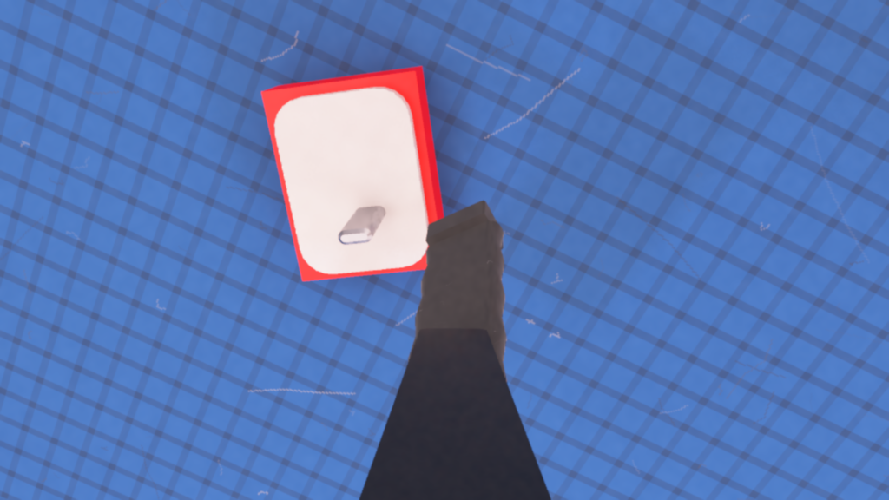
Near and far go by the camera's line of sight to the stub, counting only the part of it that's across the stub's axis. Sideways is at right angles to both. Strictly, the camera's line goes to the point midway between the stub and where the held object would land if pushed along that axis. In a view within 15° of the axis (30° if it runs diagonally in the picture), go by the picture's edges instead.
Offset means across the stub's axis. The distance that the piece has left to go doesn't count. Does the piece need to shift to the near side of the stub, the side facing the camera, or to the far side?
far
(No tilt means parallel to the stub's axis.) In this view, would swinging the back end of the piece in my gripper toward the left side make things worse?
No
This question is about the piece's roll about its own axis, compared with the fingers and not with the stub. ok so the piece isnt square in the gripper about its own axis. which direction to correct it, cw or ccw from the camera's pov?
cw
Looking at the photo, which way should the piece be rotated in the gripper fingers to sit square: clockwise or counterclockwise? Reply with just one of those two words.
clockwise
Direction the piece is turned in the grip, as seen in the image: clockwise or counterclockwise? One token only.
counterclockwise
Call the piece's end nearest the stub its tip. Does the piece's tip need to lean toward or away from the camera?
It needs to lean away from the camera.
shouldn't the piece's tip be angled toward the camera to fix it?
no
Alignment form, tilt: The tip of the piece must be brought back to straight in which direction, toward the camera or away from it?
The tip must be brought back 9° away from the camera.
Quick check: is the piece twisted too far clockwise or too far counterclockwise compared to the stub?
counterclockwise
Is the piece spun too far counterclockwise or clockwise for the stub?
Counterclockwise
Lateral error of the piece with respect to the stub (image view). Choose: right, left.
Right
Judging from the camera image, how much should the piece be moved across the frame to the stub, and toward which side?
26.7 mm toward the left
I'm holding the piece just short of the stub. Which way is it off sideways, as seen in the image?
Right.
